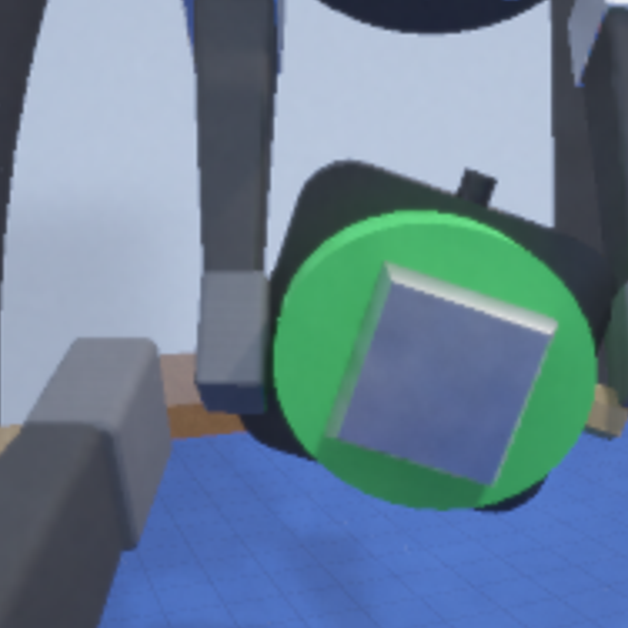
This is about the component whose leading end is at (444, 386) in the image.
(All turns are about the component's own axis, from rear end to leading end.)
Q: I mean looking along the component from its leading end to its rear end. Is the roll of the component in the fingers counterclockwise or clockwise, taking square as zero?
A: clockwise
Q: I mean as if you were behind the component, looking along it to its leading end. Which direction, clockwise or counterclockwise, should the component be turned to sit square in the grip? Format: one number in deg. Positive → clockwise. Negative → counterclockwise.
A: 18
